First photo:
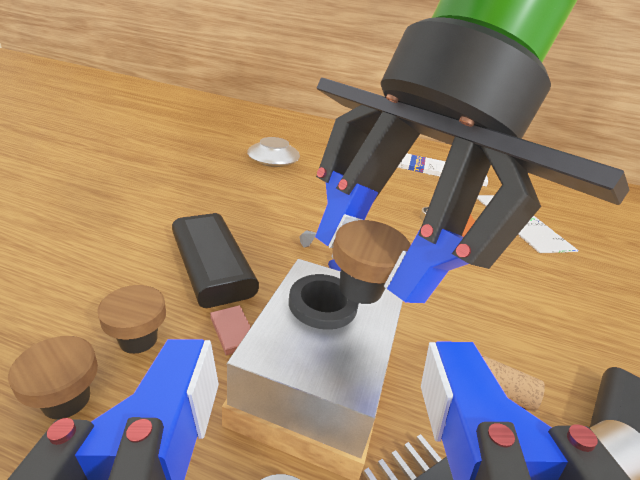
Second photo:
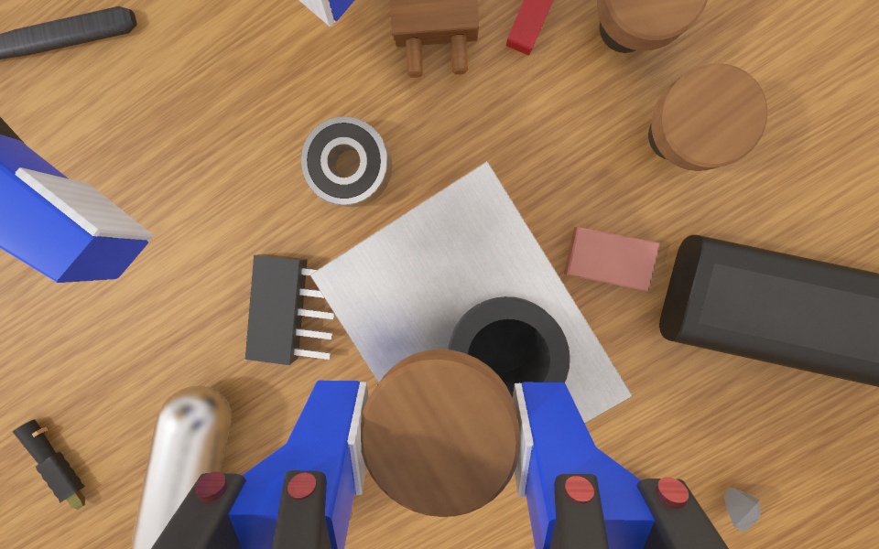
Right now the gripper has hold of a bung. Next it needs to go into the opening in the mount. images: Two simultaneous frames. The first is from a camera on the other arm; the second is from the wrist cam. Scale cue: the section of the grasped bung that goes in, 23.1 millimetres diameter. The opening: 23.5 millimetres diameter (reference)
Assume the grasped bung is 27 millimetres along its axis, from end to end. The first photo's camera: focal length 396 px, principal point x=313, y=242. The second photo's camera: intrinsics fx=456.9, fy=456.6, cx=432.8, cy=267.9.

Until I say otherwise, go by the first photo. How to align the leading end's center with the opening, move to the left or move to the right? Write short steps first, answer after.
Leading end at x=360, y=288, opening at x=324, y=295
Gap along the axis ≈ 14.8 mm
Pushed straight in, it lands at x=355, y=312
Its miss has a component of 33.3 px to the right
Scale that way ≈ 2.07 px/mm
Offset = 33.3 / 2.07 = 16.1 mm
=> Left
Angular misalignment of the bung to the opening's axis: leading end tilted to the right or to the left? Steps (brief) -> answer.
Leading end at x=360, y=288
20 mm back along its center line: x=370, y=254
If it were straight, that would be at x=369, y=252
The difference has a component of 1.6 px to the right
At about 2.37 px/mm, that's 1.6 / 2.37 = 0.7 mm
Its rear end leans asin(0.7 / 20) = 2° that way, so its leading end points to the left
=> Left
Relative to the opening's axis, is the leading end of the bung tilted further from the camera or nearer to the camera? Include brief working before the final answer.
Leading end at x=360, y=288
20 mm back along its center line: x=370, y=254
If it were straight, that would be at x=369, y=252
The difference has a component of 0.9 px nearer to the camera
At about 1.3 px/mm, that's 0.9 / 1.3 = 0.7 mm
Its rear end leans asin(0.7 / 20) = 2° that way, so its leading end points further from the camera
=> Further
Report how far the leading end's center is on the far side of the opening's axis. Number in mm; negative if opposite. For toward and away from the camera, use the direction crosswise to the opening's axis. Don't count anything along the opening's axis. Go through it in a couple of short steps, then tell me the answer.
The first photo: leading end at x=360, y=288, opening at x=324, y=295
The second photo: leading end at x=448, y=394, opening at x=508, y=359
Let g be the gap along the axis, d the offset away from the first photo's camera, and s the offset to the right in the first photo
s ≈ 16.1 mm
In the first photo it looks 6.0 mm out along the axis: 0.76 g + 0.65 d - 0.04 s = 6.0
In the second photo it looks 2.8 mm out along the axis: 0.28 g + 0.91 d + 0.31 s = 2.8
Solving: g = 14.7 mm, d = -6.9 mm
=> -6.9
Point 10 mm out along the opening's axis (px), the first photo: x=327, y=279
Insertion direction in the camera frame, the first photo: [-0.11, 0.83, 0.55]
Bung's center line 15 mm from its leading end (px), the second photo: x=443, y=416
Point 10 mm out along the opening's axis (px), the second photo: x=512, y=370
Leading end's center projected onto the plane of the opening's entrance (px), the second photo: x=449, y=376
